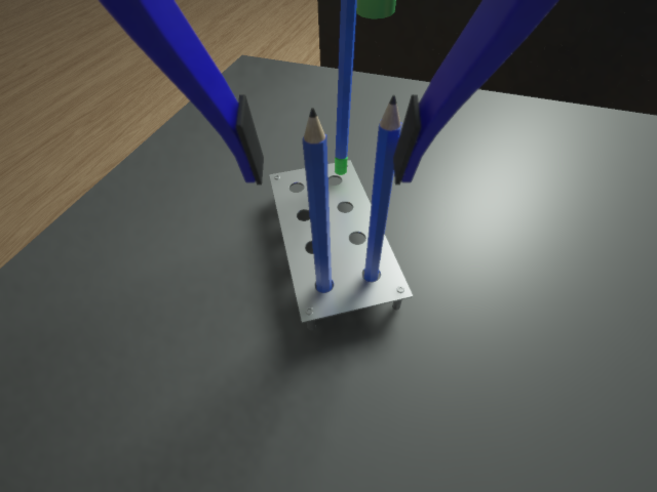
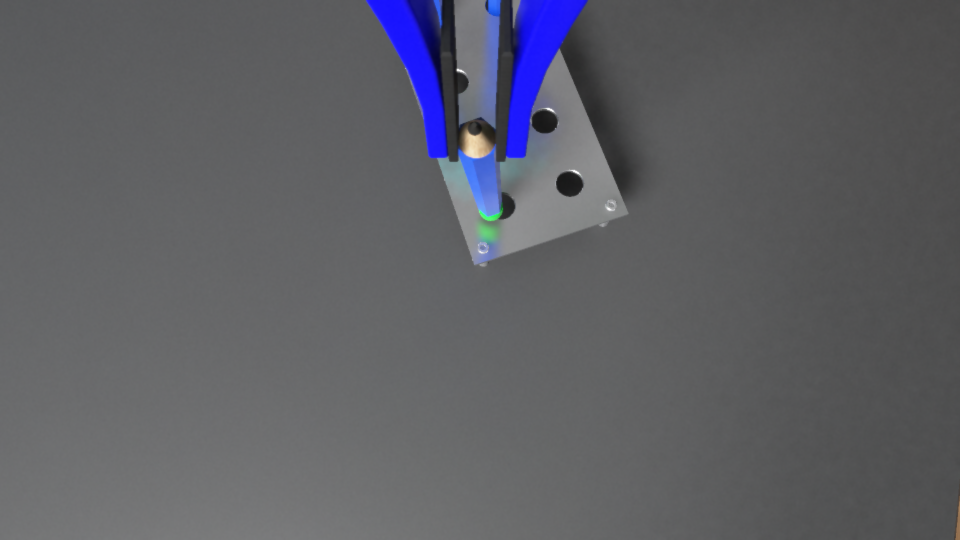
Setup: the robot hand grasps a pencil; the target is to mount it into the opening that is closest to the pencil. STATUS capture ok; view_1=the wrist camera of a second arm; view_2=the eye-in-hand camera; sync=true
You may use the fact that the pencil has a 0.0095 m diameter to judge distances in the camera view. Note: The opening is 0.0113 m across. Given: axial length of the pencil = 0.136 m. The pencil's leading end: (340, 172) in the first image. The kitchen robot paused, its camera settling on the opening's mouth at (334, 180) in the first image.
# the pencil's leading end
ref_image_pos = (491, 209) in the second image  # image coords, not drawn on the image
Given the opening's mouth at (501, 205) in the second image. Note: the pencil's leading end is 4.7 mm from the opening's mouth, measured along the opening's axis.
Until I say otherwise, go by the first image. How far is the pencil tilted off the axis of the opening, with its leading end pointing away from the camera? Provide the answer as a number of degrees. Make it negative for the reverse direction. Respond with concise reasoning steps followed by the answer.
Leading end at (340, 172)
50 mm back along its center line: (343, 106)
If it were straight, that would be at (340, 113)
The difference has a component of 8.8 px farther from the camera
At about 0.82 px/mm, that's 8.8 / 0.82 = 10.7 mm
Its rear end leans asin(10.7 / 50) = 12° that way, so its leading end points closer to the camera
So: -12
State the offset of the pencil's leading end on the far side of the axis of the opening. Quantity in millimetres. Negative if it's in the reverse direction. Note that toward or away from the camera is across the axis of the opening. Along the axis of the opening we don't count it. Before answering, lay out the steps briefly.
The first image: leading end at (340, 172), opening at (334, 180)
The second image: leading end at (491, 209), opening at (501, 205)
Let g be the gap along the axis, d the offset away from the first image's camera, and s the offset to the right in the first image
s ≈ 4.5 mm
In the first image it looks 5.4 mm out along the axis: 0.75 g + 0.66 d - 0.01 s = 5.4
In the second image it looks -1.7 mm out along the axis: 0.34 g - 0.93 d - 0.13 s = -1.7
Solving: g = 4.7 mm, d = 2.9 mm
So: +2.9
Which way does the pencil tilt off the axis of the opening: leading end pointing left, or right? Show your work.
Leading end at (340, 172)
50 mm back along its center line: (343, 106)
If it were straight, that would be at (340, 113)
The difference has a component of 3.4 px right
At about 1.5 px/mm, that's 3.4 / 1.5 = 2.3 mm
Its rear end leans asin(2.3 / 50) = 3° that way, so its leading end points left
So: Left
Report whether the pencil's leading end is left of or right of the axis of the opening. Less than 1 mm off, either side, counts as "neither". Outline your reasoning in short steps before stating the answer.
Leading end at (340, 172), opening at (334, 180)
Gap along the axis ≈ 4.7 mm
Pushed straight in, it lands at (340, 177)
Its miss has a component of 5.9 px right
Scale that way ≈ 1.29 px/mm
Offset = 5.9 / 1.29 = 4.6 mm
So: Right
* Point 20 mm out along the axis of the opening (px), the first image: (334, 159)
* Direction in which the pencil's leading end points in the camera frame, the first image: [-0.02, 0.77, 0.63]
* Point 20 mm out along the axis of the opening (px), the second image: (502, 187)
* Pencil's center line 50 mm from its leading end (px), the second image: (487, 190)
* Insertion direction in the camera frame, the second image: [0.02, 0.24, 0.97]
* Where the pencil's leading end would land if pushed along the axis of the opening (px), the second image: (490, 213)
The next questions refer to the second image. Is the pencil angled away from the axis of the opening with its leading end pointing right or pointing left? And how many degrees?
Right, 1 degree
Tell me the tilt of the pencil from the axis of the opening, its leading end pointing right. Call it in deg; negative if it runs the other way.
+1
